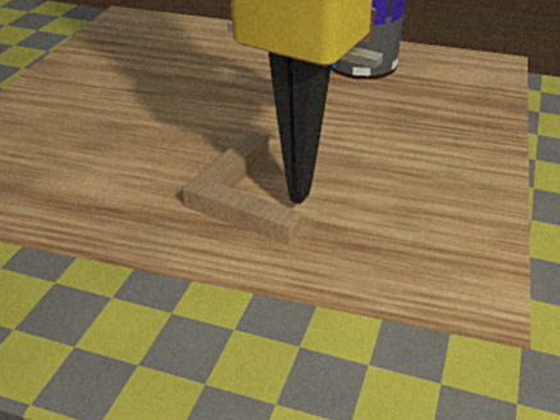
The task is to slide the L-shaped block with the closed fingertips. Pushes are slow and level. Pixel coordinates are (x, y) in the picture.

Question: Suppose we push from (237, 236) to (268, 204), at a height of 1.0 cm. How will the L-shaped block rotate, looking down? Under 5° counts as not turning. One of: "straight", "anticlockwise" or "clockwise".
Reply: anticlockwise
